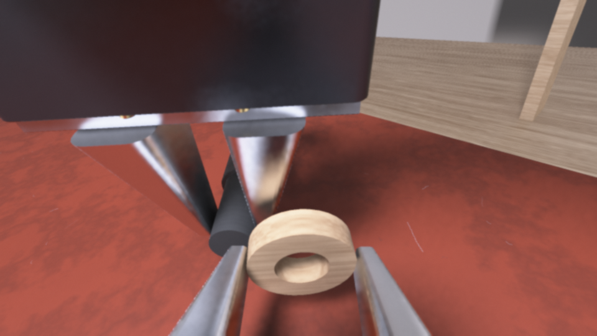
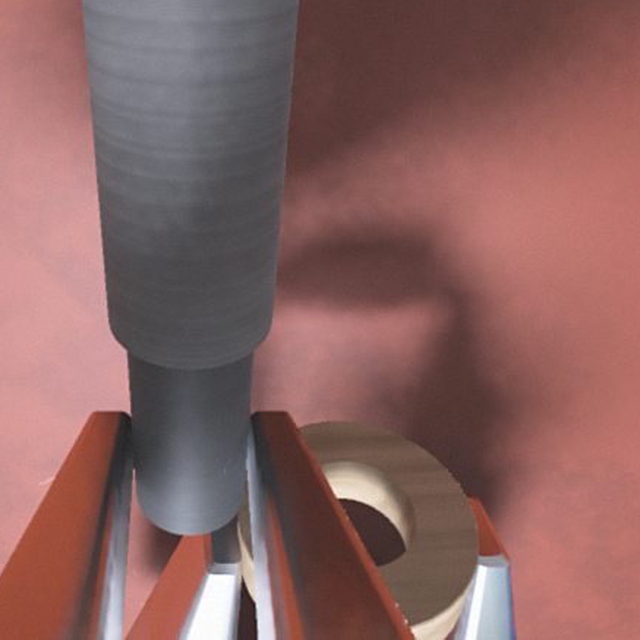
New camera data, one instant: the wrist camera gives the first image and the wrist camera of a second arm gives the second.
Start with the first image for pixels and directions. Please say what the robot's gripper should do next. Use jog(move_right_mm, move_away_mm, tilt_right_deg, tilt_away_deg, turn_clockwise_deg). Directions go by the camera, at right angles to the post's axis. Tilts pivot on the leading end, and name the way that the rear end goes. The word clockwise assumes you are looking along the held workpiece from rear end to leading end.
jog(-29.7, 8.6, -3, -2, 0)
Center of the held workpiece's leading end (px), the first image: [300, 243]
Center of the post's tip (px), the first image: [231, 245]
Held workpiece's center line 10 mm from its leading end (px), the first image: [301, 264]
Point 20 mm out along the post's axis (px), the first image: [223, 287]
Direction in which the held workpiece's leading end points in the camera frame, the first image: [-0.07, -0.64, 0.77]
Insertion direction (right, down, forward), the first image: [-0.02, -0.61, 0.79]
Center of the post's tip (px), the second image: [190, 486]
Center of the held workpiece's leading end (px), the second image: [354, 510]
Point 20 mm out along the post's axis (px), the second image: [190, 550]
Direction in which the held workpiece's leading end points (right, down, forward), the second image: [-0.05, -0.83, -0.56]
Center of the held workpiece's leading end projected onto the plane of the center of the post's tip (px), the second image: [356, 500]
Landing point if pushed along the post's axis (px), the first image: [300, 237]

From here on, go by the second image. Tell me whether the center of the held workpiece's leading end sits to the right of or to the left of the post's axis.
Right

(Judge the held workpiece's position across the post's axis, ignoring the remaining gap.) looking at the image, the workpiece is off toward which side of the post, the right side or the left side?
the right side
